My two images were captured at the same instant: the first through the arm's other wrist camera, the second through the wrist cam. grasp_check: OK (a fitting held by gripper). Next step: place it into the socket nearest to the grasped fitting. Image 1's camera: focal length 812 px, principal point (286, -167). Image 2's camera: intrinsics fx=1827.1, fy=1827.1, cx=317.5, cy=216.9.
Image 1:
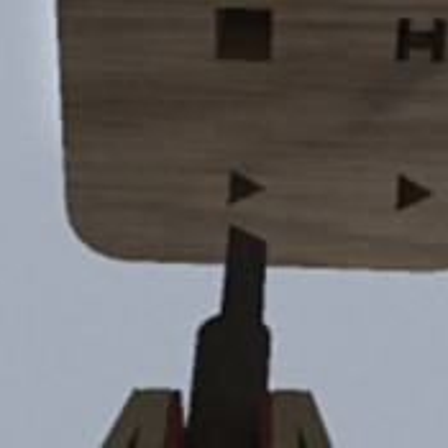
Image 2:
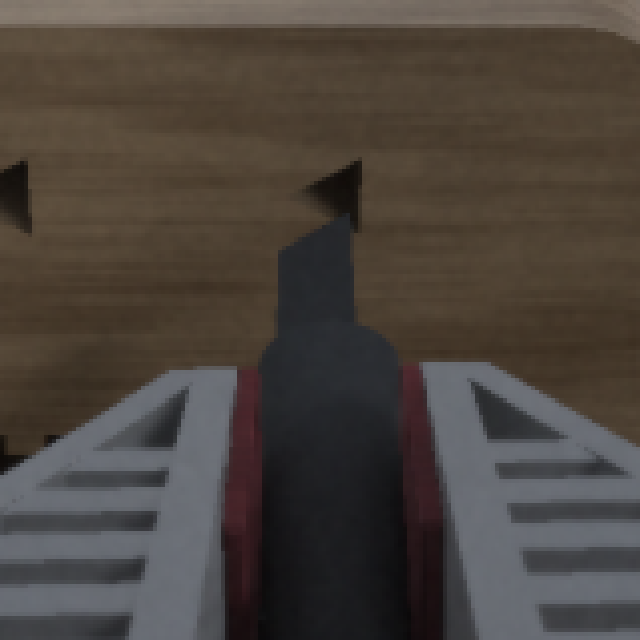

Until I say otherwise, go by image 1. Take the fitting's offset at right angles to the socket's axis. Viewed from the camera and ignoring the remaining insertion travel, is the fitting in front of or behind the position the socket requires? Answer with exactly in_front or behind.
behind
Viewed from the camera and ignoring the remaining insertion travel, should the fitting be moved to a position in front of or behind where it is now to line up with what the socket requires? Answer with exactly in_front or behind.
in_front
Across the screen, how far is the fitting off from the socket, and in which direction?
0.9 mm to the right
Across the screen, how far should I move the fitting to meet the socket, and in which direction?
0.9 mm to the left
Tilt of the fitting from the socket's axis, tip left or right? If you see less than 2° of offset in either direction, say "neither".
neither
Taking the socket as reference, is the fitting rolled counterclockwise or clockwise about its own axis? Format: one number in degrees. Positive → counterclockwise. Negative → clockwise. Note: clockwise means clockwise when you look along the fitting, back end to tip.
+2
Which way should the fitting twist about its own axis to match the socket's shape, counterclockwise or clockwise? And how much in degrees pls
Clockwise, 2°
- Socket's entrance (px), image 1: (241, 187)
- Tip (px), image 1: (242, 241)
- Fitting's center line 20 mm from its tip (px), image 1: (229, 389)
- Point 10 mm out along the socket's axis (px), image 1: (235, 243)
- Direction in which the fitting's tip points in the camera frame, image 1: [0.01, -0.24, 0.97]
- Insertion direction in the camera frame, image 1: [0.02, -0.24, 0.97]
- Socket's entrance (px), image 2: (336, 197)
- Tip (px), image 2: (326, 248)
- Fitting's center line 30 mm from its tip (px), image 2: (333, 551)
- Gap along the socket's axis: 8.6 mm
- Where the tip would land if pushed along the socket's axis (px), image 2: (324, 185)
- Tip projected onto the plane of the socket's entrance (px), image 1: (247, 193)
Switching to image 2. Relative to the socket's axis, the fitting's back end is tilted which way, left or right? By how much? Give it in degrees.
0°
